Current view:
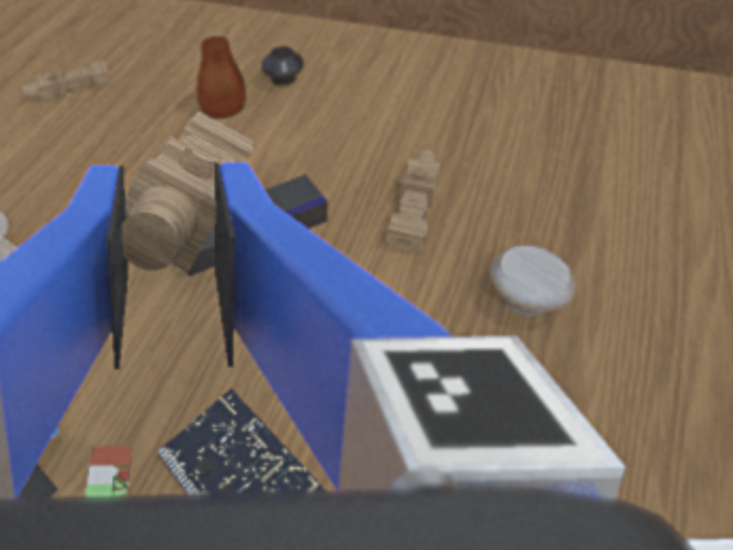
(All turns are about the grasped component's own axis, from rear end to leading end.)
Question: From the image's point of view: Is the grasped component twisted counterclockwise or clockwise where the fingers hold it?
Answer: Clockwise
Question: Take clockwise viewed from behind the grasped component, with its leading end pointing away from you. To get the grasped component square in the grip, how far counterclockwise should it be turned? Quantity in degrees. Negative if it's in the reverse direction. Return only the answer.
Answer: 27
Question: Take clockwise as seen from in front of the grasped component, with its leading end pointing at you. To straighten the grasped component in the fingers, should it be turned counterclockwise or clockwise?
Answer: Clockwise
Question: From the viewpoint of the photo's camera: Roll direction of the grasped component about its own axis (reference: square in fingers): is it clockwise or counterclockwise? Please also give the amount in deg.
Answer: 27° clockwise
